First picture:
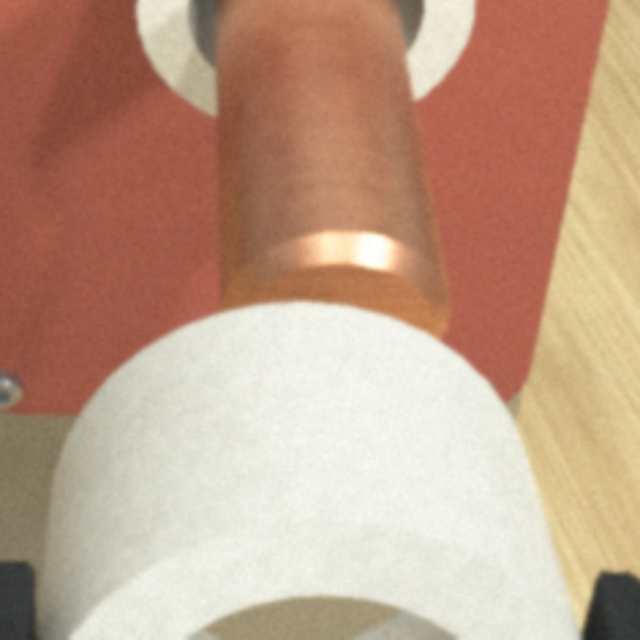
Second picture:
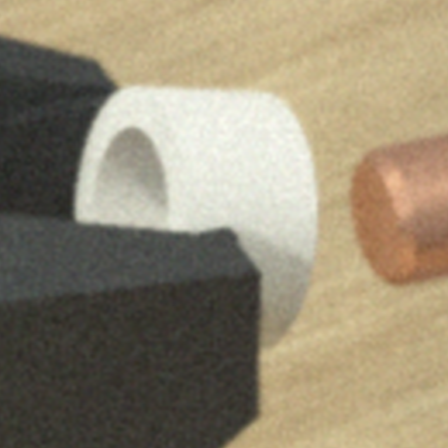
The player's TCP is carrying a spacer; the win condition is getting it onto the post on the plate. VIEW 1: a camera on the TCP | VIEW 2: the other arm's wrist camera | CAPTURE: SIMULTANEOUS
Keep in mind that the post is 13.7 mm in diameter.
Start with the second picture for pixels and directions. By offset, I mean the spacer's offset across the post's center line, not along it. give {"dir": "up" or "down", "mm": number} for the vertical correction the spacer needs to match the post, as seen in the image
{"dir": "down", "mm": 2.1}

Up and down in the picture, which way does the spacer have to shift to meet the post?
Down

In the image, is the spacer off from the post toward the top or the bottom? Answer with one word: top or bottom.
top

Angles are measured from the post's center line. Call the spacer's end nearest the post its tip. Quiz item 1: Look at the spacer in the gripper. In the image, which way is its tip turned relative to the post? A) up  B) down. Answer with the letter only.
B

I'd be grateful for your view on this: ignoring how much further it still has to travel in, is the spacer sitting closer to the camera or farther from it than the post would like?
farther

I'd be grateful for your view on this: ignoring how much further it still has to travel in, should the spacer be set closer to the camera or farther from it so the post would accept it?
closer

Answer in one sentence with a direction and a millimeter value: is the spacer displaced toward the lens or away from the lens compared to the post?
It is displaced 2.6 mm away from the lens.

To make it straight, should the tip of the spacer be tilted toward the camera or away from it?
The tip should be tilted 9° toward the camera.

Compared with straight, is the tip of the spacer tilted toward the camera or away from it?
The tip is tilted 9° away from the camera.
